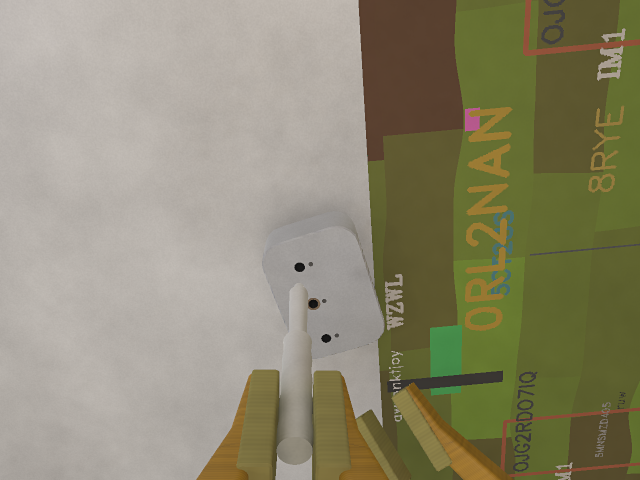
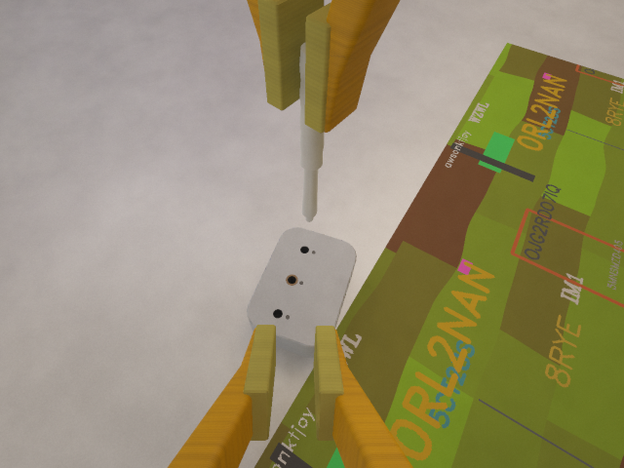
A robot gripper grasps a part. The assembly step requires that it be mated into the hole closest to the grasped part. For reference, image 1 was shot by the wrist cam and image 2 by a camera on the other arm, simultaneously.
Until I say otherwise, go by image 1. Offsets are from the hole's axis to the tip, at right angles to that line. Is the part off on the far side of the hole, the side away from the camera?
No
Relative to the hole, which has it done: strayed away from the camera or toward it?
toward
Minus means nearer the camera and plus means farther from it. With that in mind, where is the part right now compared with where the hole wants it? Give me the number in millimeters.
-3 mm
